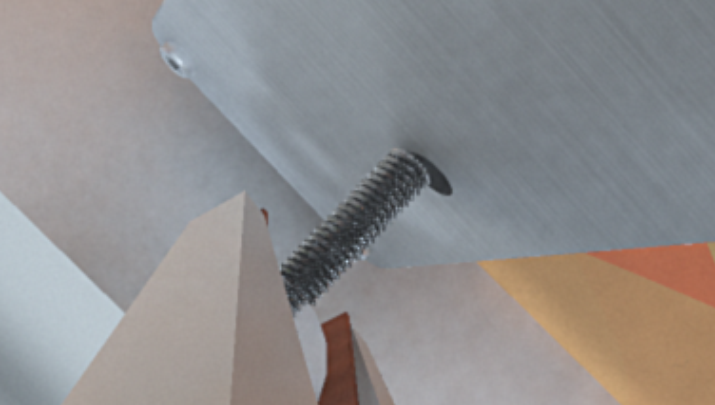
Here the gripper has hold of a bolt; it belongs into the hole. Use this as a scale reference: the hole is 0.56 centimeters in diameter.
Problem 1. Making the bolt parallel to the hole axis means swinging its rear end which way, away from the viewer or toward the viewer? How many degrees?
0.1° toward
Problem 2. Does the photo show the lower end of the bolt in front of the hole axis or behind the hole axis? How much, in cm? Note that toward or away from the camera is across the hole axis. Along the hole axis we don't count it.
0.11 cm behind
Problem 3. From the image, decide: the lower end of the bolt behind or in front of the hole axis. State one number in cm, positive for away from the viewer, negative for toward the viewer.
0.11
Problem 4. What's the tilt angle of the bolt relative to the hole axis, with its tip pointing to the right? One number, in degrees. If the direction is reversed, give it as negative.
-0.3
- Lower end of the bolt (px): x=411, y=165
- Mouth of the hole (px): x=429, y=174
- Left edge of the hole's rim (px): x=407, y=153
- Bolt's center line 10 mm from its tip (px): x=340, y=239
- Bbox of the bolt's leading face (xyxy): [392, 146, 431, 183]
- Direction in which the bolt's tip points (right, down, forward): [0.68, -0.70, 0.21]
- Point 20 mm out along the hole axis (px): x=282, y=327
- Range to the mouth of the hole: 10.9 cm
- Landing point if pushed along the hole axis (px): x=412, y=163
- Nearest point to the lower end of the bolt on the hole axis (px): x=428, y=175
